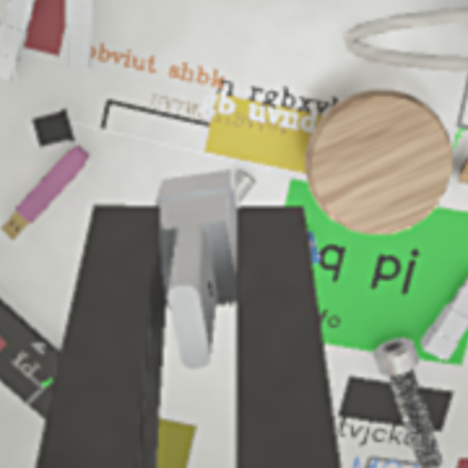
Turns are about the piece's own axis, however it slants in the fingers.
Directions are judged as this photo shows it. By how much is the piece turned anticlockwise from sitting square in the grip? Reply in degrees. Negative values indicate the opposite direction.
9.2
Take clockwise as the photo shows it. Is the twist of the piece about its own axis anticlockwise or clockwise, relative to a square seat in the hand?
Anticlockwise
